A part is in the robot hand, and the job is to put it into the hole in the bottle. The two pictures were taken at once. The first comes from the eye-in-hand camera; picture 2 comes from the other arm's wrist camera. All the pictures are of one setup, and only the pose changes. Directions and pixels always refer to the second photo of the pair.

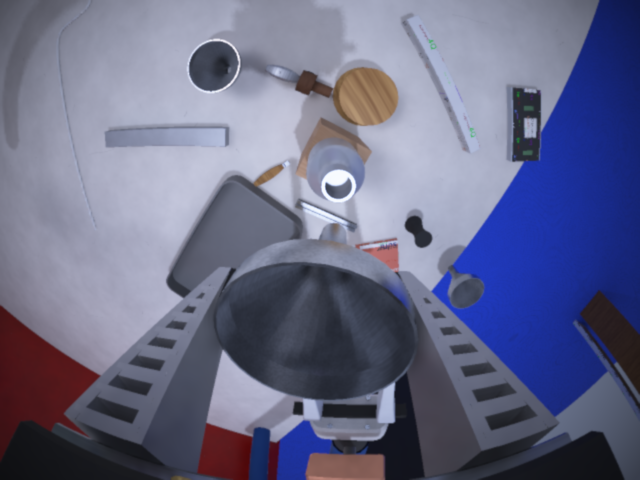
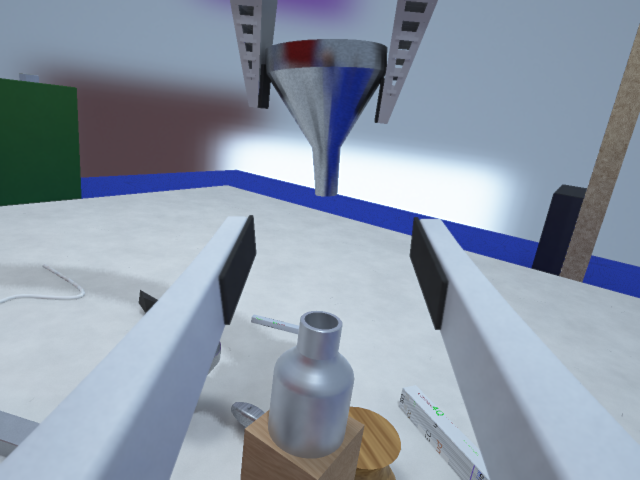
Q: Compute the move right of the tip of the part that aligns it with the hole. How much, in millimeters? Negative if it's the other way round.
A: +6.3
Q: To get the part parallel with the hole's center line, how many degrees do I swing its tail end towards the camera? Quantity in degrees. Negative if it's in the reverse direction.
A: +0.2
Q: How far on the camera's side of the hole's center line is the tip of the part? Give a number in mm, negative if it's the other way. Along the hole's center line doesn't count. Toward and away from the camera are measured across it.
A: -0.3
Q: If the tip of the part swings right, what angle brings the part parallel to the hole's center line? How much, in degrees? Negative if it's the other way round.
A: -7.6
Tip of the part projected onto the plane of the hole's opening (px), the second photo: [310, 318]
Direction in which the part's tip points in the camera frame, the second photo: [0.01, 0.96, 0.27]

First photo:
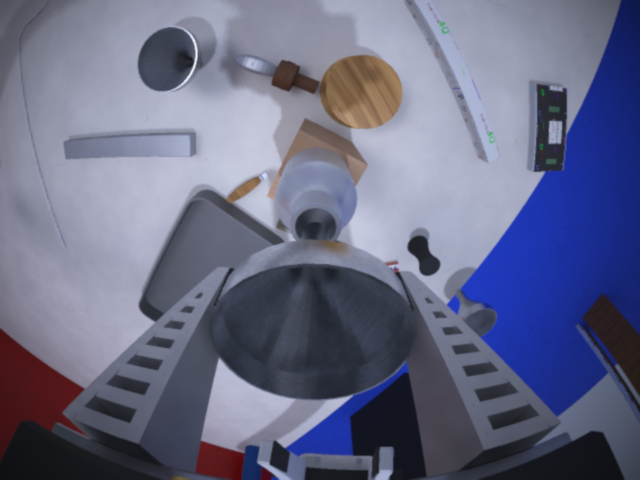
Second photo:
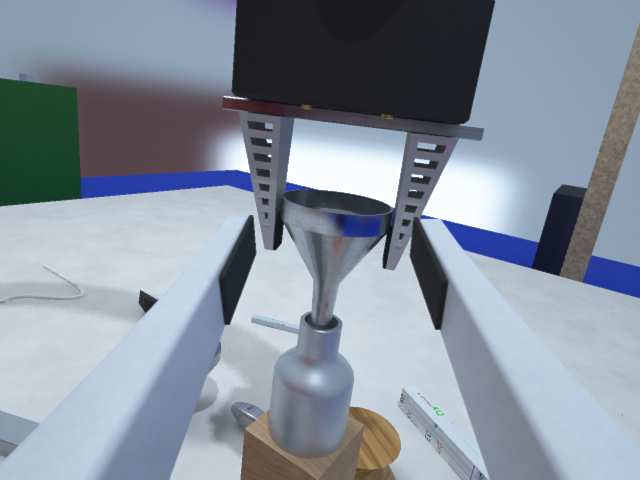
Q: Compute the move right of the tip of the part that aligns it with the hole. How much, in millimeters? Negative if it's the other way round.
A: +0.2
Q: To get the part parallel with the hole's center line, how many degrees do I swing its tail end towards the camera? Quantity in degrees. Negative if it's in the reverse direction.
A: 0.0
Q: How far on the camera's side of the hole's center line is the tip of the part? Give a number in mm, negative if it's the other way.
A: +2.2
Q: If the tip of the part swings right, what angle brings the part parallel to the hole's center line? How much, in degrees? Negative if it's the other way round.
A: -0.2
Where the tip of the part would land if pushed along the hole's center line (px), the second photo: [320, 322]
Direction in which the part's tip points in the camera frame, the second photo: [-0.12, 0.95, 0.28]

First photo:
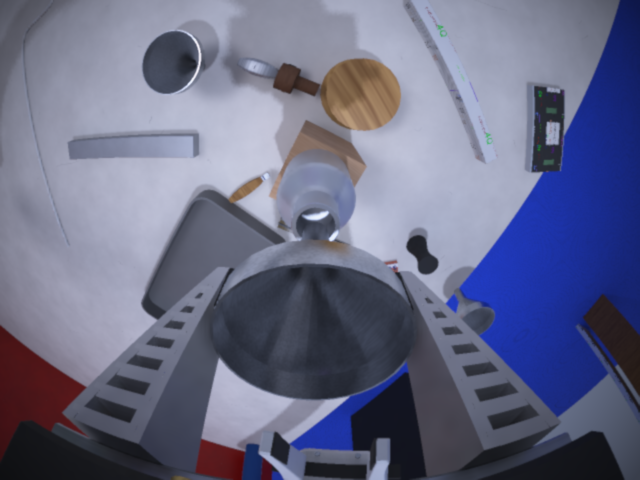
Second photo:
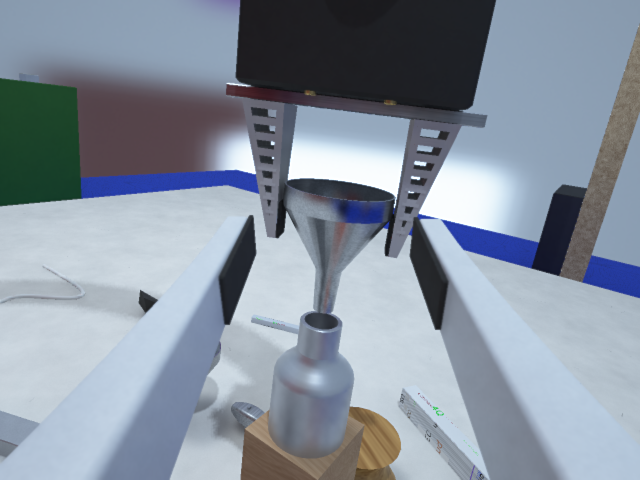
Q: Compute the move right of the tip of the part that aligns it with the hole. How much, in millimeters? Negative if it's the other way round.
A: 0.0
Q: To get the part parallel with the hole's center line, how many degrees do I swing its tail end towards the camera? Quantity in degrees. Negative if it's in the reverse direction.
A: 0.0
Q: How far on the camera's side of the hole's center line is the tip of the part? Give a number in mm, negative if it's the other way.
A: 0.0
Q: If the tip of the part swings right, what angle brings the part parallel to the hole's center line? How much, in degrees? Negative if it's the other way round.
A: 0.0
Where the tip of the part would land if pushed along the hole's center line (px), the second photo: [321, 320]
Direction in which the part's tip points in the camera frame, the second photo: [-0.12, 0.95, 0.28]

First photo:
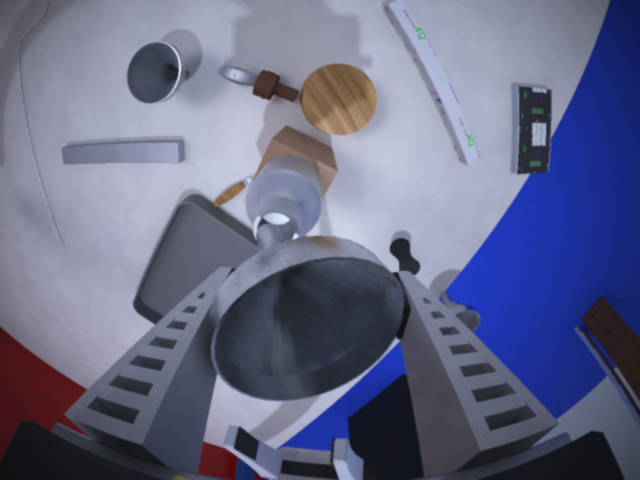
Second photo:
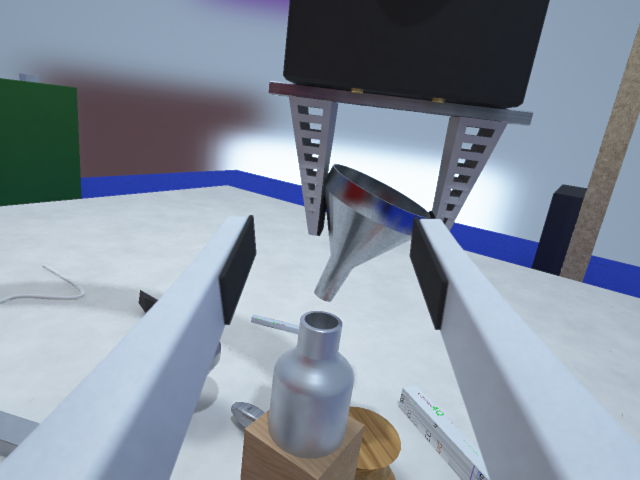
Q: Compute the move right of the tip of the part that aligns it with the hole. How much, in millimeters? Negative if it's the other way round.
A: +1.1
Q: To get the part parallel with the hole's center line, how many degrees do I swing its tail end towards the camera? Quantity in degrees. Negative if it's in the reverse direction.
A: -1.7
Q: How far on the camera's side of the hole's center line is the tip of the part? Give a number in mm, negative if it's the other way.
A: -4.5
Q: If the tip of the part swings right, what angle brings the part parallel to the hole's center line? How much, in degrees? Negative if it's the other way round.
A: +19.3
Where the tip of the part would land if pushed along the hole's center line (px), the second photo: [320, 316]
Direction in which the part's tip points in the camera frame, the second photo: [-0.44, 0.84, 0.31]
